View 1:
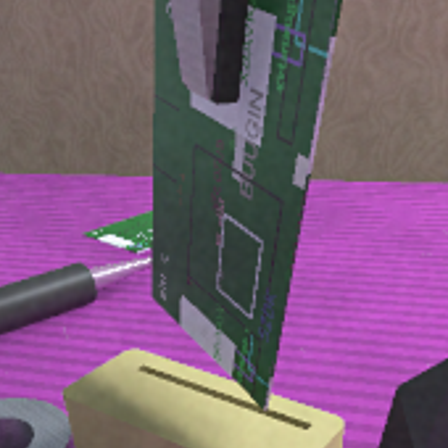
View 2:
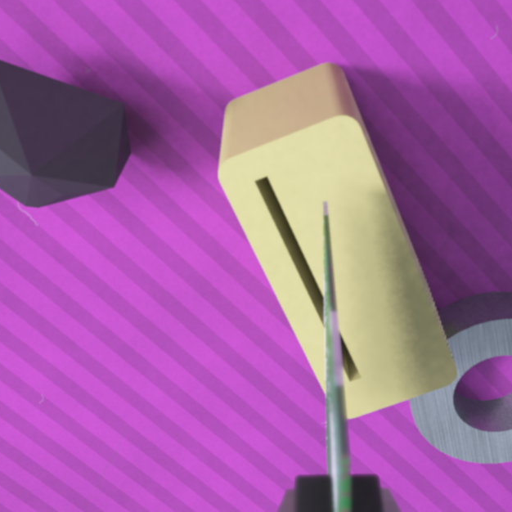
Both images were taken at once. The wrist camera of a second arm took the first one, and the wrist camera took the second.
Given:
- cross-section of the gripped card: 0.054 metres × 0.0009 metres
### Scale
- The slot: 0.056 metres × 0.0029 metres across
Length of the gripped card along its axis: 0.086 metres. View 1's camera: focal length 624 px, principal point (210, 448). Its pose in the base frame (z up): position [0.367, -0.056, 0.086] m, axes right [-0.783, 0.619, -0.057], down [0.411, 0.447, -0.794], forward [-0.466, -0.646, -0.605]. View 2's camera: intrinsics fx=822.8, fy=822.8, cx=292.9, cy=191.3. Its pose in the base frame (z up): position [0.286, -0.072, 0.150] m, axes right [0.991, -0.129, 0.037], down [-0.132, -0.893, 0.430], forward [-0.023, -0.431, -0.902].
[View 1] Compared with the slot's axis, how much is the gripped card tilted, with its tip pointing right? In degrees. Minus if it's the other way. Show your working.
Tip at (203, 348)
50 mm back along its center line: (221, 138)
If it were straight, that would be at (188, 129)
The difference has a component of 31.9 px right
At about 4.99 px/mm, that's 31.9 / 4.99 = 6.4 mm
Its rear end leans asin(6.4 / 50) = 7° that way, so its tip points left
So: -7
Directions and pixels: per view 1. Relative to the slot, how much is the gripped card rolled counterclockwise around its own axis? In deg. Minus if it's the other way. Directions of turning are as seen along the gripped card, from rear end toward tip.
-21
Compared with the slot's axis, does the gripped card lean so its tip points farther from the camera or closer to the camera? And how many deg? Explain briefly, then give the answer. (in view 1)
If it were straight, the gripped card would be seen about 62° from end-on
It's seen about 55° from end-on
Its rear end leans 62 - 55 = 7° closer to the camera, so its tip points farther from the camera
So: 7° farther
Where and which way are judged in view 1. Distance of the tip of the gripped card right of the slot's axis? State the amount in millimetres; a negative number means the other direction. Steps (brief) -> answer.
Tip at (203, 348), slot at (217, 394)
Gap along the axis ≈ 14.0 mm
Pushed straight in, it lands at (207, 395)
Its miss has a component of 10.4 px left
Scale that way ≈ 3.76 px/mm
Offset = 10.4 / 3.76 = 2.8 mm
So: -2.8
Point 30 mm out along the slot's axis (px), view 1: (211, 287)
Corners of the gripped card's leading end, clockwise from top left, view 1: (154, 299), (156, 299), (264, 406), (260, 408)
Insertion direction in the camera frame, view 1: [0.06, 0.79, 0.60]
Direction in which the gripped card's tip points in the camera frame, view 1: [-0.08, 0.71, 0.70]
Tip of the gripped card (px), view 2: (326, 327)
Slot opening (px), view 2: (311, 285)
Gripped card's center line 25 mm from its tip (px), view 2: (330, 389)
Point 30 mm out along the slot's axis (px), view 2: (320, 371)
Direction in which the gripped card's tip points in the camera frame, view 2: [0.01, -0.27, 0.96]
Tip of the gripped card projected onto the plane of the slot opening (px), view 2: (322, 290)
